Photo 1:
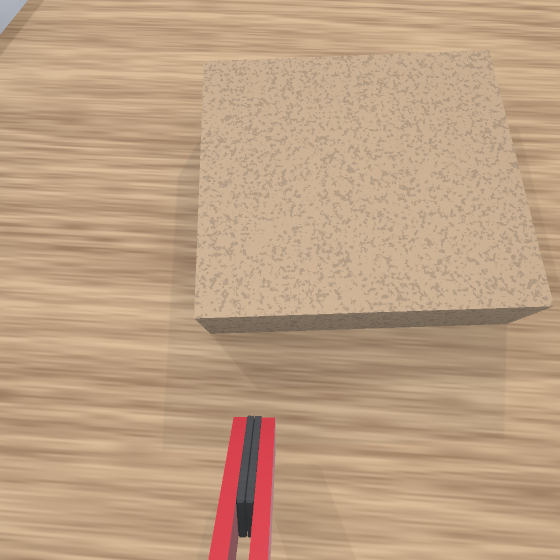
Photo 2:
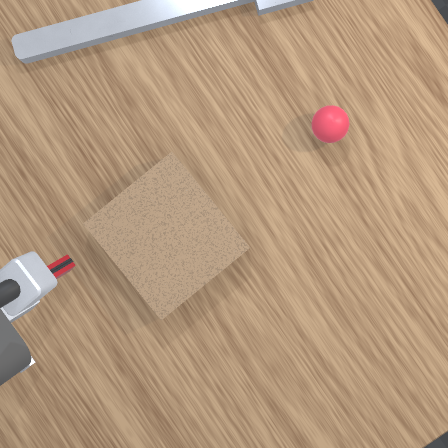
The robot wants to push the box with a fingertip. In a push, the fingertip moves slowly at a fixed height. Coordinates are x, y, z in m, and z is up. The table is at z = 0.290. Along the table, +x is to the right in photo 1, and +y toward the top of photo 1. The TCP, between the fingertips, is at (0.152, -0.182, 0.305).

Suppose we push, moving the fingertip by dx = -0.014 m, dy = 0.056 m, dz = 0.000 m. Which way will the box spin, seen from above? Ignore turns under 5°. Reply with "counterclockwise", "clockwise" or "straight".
clockwise

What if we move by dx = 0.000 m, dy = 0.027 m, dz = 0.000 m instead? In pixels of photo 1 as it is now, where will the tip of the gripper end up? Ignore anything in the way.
(256, 344)

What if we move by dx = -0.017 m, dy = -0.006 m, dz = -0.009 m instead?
(204, 449)

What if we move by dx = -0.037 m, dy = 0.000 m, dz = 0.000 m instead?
(136, 432)
